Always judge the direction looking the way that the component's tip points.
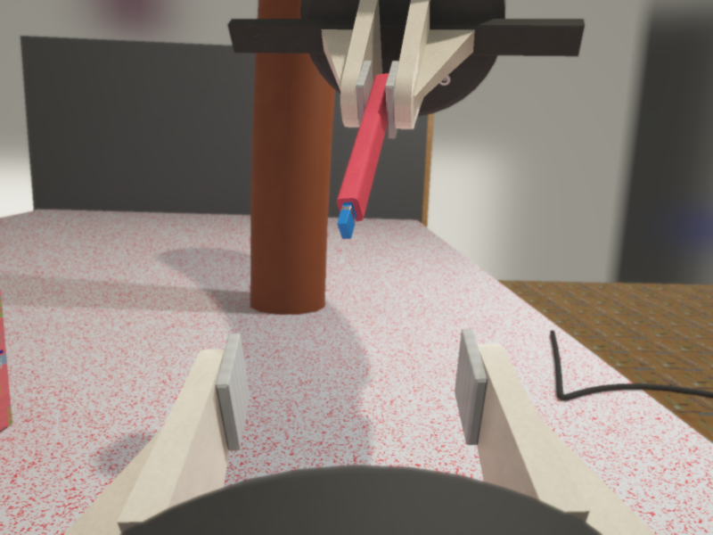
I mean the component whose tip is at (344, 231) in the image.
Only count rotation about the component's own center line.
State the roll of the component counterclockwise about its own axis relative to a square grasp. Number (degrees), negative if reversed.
-9

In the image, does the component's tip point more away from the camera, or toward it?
toward

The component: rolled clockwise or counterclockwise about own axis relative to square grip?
clockwise
